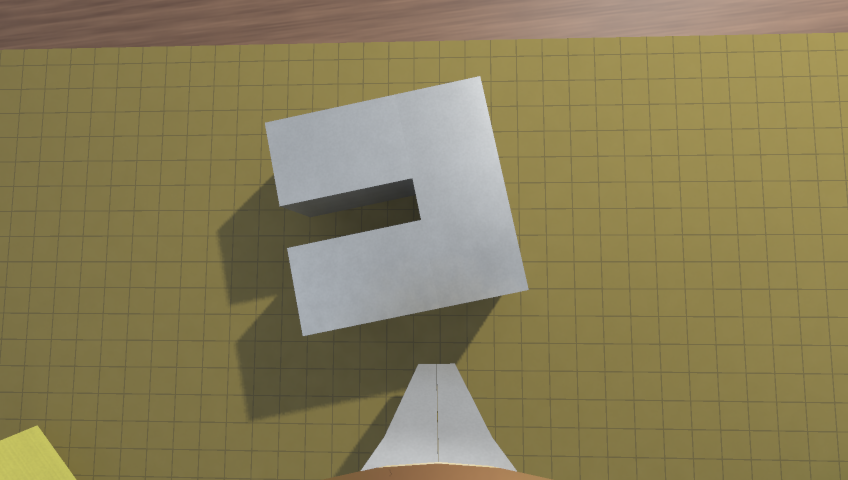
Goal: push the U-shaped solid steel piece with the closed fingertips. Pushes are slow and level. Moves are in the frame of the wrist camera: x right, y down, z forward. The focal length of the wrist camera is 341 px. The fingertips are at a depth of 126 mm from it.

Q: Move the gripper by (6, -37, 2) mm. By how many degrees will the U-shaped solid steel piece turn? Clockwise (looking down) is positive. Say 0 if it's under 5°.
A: -9

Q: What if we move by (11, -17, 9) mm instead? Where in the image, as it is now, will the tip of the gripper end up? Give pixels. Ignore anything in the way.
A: (463, 320)

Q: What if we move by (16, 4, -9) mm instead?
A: (484, 394)

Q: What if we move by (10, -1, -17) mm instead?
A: (470, 386)
